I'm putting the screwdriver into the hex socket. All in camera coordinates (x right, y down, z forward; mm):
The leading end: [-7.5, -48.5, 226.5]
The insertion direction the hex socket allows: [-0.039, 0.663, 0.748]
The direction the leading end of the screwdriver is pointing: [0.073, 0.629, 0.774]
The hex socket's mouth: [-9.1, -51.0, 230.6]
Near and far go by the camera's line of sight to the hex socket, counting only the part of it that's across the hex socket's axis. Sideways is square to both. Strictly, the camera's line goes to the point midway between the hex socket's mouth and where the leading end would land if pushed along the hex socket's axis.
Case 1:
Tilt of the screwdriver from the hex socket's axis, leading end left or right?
Right
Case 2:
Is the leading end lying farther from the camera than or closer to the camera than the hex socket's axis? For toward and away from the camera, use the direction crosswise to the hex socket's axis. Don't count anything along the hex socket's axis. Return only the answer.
Closer
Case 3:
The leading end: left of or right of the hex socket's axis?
Right
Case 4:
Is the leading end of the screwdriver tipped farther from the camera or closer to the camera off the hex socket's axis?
Farther
